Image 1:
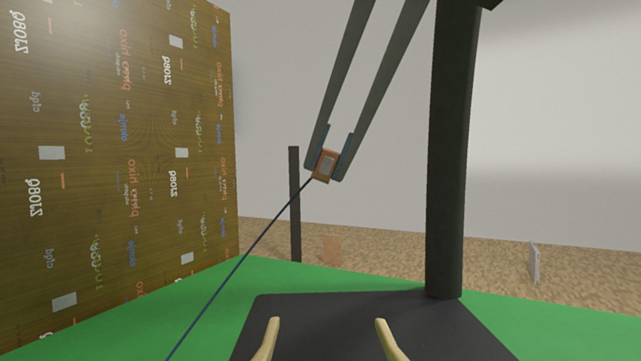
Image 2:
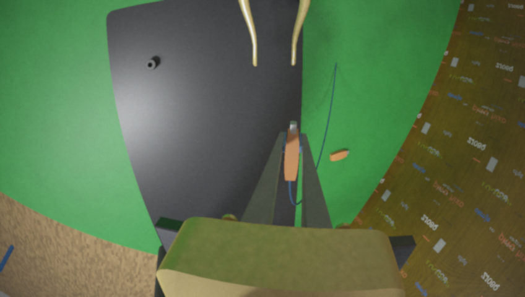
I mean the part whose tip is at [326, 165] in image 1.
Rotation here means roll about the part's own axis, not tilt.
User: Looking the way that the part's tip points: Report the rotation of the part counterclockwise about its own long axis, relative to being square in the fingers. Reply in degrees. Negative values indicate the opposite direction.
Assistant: 0
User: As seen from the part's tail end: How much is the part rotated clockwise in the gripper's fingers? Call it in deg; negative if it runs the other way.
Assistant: 0
